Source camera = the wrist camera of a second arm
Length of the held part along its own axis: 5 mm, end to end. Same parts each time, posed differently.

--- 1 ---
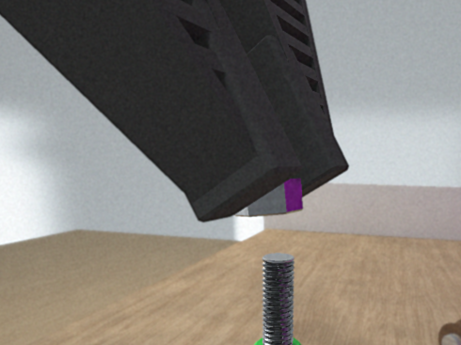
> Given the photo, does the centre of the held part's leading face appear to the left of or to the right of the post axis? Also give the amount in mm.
1.6 mm left
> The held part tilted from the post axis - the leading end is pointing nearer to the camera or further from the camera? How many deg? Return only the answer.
4.1 deg nearer
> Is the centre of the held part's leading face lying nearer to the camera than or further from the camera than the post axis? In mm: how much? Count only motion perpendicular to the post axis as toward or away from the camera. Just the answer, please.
5.6 mm nearer
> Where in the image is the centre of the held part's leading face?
(268, 213)
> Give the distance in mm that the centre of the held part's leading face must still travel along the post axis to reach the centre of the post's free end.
8.6 mm

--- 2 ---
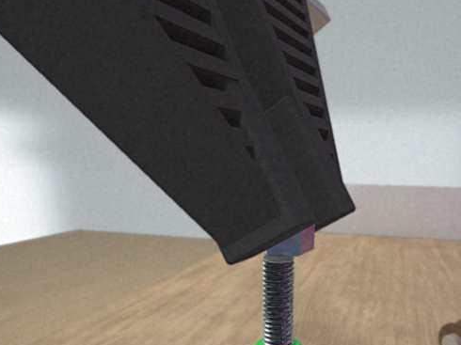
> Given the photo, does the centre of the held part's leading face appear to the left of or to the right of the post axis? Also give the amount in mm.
0.9 mm right
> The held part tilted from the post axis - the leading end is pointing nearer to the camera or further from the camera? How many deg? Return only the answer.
0.3 deg nearer
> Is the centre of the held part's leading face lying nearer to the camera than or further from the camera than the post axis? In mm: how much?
0.8 mm further
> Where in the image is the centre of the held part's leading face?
(283, 250)
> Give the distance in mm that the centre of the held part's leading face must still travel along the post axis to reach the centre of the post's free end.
1.1 mm

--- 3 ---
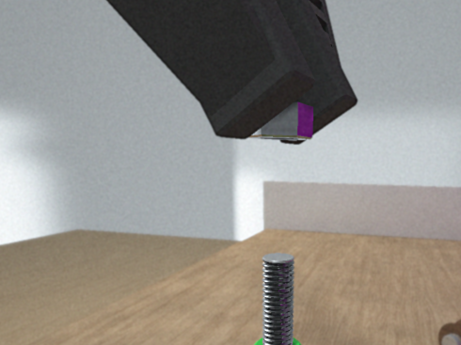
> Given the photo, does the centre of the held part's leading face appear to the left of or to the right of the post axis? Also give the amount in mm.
0.0 mm
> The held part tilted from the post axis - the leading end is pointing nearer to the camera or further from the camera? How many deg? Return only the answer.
0.0 deg
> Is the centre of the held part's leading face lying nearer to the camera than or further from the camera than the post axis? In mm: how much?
0.0 mm
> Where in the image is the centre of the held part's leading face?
(279, 138)
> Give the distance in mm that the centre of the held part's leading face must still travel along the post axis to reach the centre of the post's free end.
20.3 mm

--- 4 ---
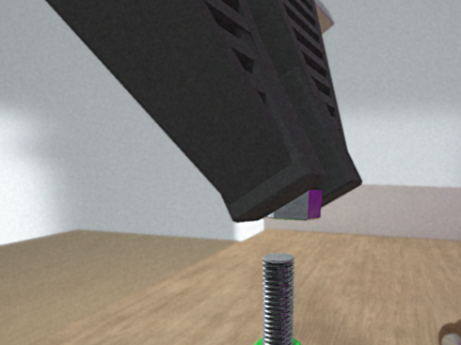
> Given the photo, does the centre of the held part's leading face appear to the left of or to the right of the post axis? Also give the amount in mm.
1.9 mm right
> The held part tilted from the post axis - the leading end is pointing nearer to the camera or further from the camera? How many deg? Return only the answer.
4.4 deg nearer
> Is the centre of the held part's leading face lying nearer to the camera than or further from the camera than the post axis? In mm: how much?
0.8 mm further
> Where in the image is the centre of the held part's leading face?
(289, 217)
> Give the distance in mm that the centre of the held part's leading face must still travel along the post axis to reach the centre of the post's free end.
7.0 mm

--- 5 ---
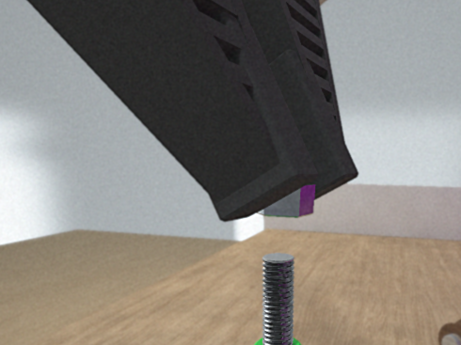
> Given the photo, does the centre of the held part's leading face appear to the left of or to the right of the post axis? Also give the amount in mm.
0.4 mm right
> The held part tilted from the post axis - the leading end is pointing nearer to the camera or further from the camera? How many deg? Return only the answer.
0.1 deg further
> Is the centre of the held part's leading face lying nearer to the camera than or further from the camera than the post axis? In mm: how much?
1.4 mm nearer
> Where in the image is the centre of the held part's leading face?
(281, 213)
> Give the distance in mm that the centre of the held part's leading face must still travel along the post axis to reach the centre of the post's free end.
8.1 mm

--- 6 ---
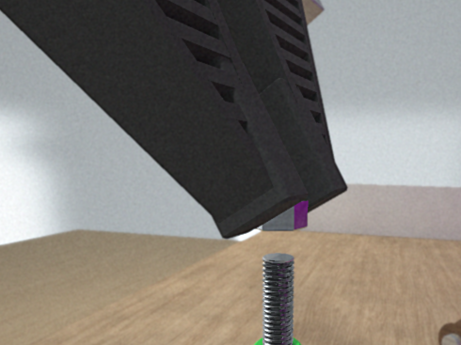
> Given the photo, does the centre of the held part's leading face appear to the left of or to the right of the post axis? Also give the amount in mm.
0.1 mm left
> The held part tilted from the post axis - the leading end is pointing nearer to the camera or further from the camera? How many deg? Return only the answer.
2.9 deg nearer
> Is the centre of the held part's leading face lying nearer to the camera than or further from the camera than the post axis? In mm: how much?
4.1 mm further
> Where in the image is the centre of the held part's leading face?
(278, 227)
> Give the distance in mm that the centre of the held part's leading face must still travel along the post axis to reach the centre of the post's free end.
4.5 mm

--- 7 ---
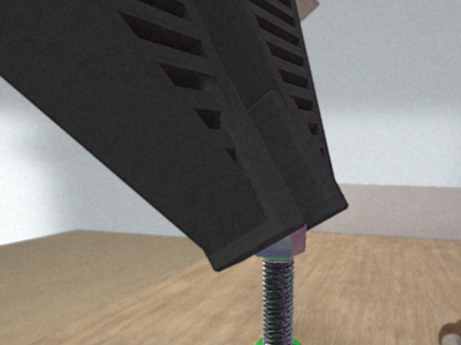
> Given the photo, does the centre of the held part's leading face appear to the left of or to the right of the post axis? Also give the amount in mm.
0.8 mm left
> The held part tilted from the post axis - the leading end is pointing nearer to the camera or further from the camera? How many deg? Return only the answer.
1.9 deg nearer
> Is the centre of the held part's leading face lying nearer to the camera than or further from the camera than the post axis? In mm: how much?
1.5 mm nearer
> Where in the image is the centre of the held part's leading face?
(273, 251)
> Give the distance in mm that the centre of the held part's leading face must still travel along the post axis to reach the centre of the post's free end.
1.3 mm

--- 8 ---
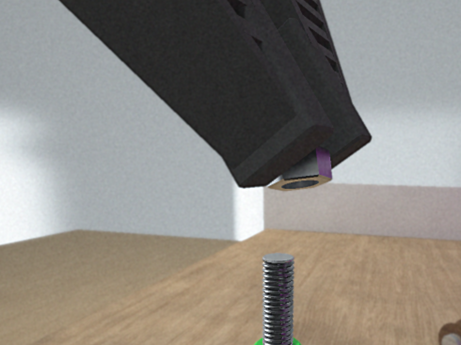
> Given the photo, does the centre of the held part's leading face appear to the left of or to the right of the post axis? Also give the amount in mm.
3.6 mm right
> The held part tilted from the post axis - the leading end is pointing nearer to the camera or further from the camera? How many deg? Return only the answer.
15.0 deg nearer
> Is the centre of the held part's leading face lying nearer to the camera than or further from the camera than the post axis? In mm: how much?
2.1 mm nearer
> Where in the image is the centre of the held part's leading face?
(300, 184)
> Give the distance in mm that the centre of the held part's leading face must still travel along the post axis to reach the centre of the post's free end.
13.0 mm
